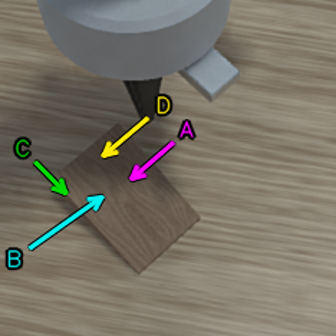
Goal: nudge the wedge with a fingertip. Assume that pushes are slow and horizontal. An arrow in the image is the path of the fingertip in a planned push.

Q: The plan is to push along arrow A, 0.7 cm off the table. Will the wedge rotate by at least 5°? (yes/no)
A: no
